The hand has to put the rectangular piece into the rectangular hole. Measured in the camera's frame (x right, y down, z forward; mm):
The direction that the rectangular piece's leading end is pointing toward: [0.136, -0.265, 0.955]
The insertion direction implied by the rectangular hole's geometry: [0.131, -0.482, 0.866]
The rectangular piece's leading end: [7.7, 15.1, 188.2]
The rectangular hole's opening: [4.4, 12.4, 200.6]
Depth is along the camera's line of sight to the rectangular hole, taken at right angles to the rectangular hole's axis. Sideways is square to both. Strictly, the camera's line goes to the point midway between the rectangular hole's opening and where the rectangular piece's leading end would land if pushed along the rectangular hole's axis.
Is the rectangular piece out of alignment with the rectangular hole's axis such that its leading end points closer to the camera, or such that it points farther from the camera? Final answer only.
Farther
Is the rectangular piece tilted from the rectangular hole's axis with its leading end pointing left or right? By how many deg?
2 degrees right
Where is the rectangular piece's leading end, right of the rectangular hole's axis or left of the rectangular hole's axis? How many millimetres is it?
4.4 mm right
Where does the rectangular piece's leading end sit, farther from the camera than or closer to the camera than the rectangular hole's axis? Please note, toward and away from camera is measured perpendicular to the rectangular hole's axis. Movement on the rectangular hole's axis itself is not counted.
Closer
